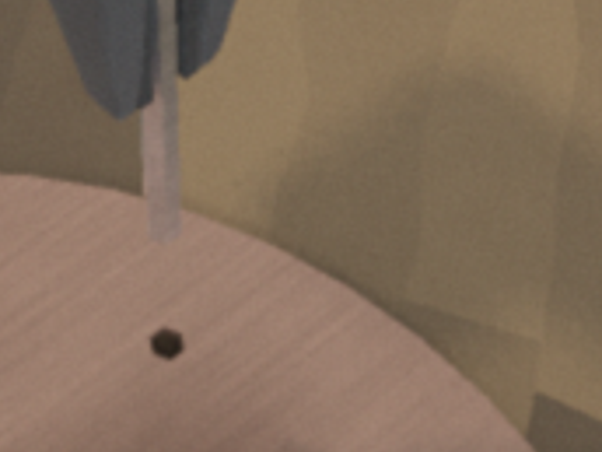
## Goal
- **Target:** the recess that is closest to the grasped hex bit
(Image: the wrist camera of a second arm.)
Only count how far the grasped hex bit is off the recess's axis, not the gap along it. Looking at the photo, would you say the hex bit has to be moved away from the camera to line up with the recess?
Yes

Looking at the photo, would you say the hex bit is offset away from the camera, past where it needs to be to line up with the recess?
No

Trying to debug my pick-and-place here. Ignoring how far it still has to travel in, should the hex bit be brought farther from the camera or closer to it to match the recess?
Farther

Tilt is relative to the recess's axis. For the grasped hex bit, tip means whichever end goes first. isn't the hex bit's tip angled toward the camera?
yes

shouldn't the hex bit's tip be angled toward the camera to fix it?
no

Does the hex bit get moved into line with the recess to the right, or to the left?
right

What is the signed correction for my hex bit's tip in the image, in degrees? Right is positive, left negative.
-7°

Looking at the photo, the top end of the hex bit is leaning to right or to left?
left
